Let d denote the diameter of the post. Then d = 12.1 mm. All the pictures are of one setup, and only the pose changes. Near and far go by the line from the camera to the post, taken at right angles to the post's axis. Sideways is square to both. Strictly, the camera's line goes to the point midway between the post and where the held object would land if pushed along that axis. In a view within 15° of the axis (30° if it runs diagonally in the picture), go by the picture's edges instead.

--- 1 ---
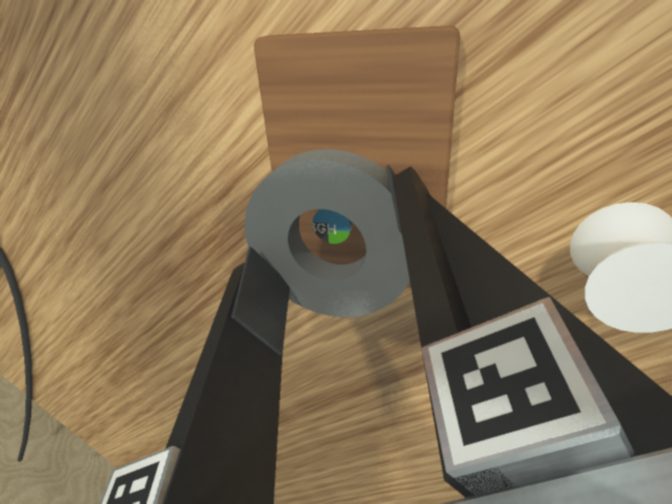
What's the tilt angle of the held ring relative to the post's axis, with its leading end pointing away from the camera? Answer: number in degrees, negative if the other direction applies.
0
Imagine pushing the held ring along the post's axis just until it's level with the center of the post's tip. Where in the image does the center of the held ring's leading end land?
(336, 229)

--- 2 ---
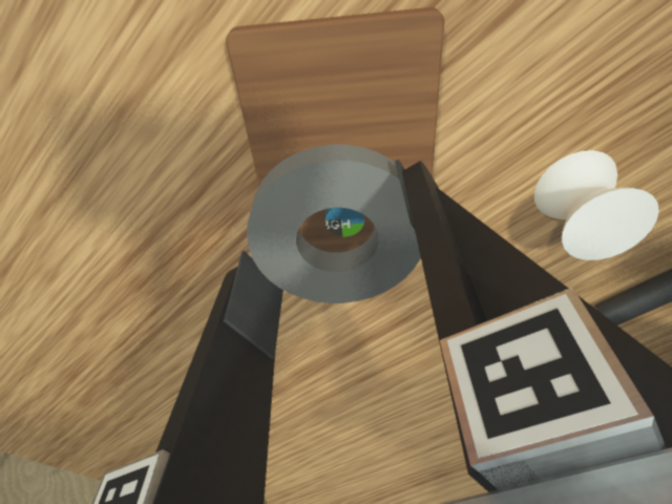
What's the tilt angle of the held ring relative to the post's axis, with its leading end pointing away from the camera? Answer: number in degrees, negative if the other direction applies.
0
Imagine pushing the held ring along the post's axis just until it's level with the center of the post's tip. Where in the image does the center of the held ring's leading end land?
(336, 213)

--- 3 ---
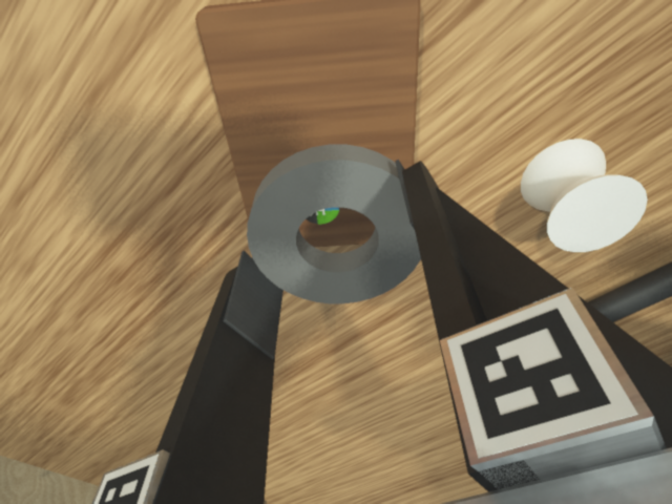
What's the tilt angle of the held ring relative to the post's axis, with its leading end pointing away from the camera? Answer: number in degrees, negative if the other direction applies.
0
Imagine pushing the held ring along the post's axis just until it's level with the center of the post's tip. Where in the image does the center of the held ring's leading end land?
(336, 216)

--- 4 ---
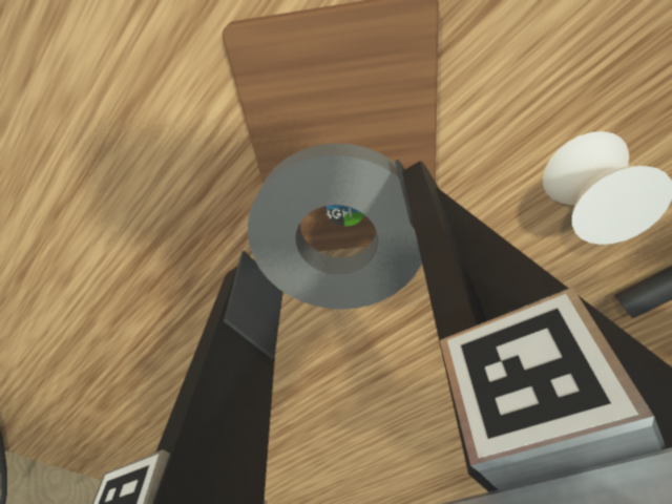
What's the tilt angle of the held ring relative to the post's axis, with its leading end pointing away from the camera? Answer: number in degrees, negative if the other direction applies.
5
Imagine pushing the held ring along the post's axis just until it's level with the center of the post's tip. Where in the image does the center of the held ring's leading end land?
(338, 212)

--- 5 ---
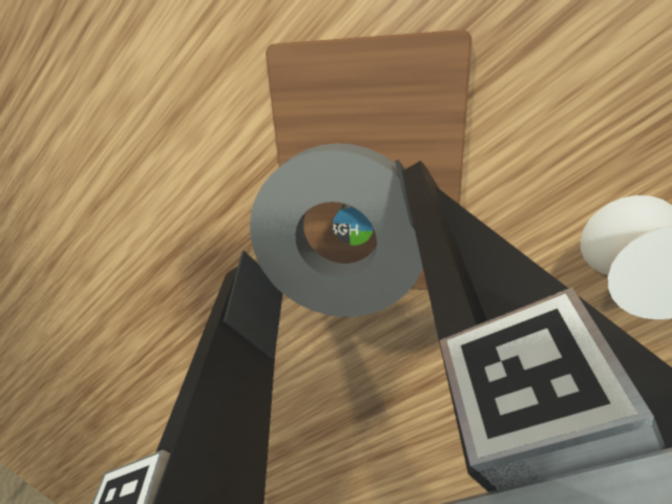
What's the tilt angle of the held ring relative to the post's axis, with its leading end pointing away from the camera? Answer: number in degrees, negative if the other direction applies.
0
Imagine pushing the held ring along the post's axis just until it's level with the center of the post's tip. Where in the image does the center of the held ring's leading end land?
(341, 228)

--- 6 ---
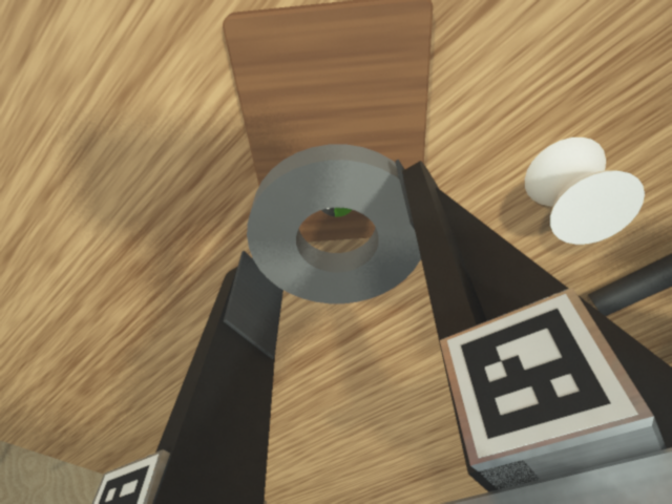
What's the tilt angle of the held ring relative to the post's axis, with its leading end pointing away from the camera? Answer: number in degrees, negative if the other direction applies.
0
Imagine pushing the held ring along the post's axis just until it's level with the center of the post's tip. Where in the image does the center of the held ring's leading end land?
(336, 201)

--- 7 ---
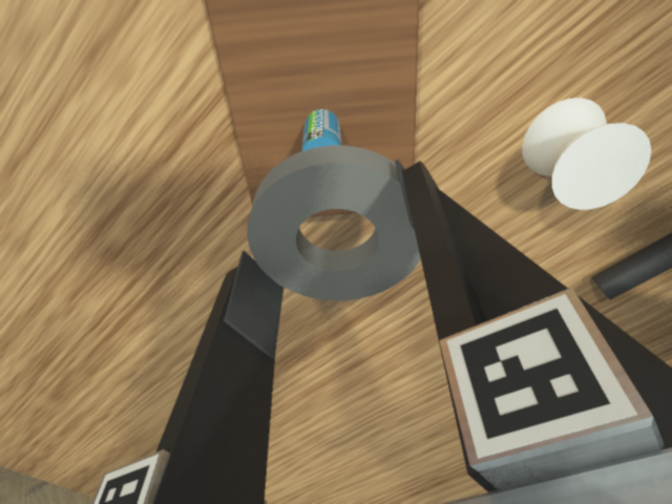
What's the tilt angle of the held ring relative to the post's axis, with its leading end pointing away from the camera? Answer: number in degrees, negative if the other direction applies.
-6
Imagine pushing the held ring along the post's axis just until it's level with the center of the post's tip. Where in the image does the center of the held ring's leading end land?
(336, 204)

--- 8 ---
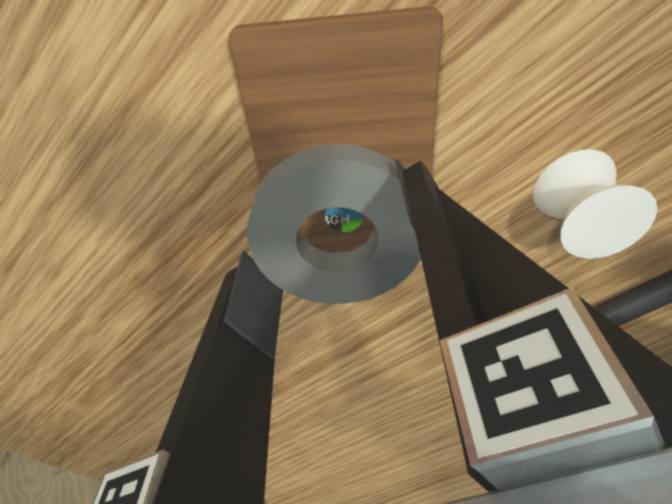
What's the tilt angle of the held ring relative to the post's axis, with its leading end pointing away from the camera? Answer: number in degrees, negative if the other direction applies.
0
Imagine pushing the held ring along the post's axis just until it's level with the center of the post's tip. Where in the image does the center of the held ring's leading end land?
(336, 210)
